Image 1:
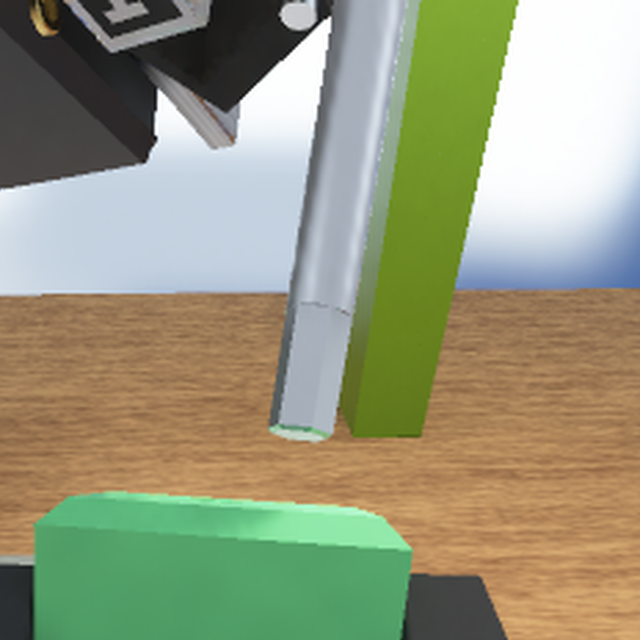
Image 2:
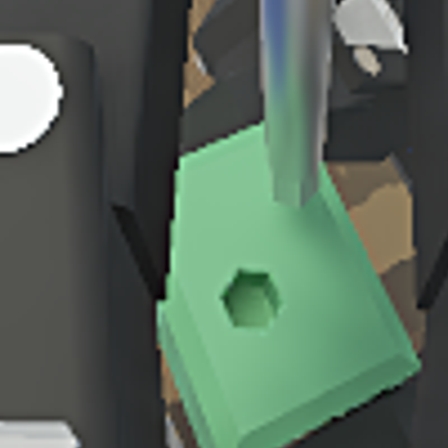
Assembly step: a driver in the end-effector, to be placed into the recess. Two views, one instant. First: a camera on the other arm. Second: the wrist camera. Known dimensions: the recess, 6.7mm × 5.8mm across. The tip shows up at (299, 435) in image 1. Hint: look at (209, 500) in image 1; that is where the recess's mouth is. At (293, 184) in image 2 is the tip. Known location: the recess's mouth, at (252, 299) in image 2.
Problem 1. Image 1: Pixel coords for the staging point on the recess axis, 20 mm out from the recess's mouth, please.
(222, 285)
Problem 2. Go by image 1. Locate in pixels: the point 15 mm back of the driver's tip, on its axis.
(328, 254)
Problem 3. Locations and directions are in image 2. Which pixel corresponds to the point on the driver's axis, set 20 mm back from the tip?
(294, 120)
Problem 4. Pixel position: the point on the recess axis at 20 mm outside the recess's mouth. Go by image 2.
(275, 258)
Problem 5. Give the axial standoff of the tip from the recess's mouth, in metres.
0.006
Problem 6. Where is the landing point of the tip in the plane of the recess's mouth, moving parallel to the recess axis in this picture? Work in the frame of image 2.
(285, 199)
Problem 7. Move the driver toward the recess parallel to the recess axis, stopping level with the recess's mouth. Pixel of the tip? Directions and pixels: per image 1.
(292, 508)
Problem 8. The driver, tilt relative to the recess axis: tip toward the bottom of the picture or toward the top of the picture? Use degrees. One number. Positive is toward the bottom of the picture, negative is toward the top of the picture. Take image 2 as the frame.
1.3
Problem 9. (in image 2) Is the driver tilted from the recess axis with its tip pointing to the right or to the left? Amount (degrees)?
7.7 degrees right
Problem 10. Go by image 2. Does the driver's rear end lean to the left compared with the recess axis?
Yes
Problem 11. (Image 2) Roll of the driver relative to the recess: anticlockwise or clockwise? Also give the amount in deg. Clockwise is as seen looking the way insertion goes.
13.5 degrees clockwise
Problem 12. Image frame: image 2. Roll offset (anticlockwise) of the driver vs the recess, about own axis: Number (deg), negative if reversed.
-13.5
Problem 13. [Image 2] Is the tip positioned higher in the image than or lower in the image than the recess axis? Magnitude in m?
0.011 m higher
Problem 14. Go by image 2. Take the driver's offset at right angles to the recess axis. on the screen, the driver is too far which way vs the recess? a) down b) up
b
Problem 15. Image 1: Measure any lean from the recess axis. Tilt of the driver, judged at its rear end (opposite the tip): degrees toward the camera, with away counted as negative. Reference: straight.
-6.3°
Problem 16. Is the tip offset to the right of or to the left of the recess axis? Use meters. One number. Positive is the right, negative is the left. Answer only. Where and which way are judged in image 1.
0.008
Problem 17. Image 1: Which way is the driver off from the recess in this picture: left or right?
right
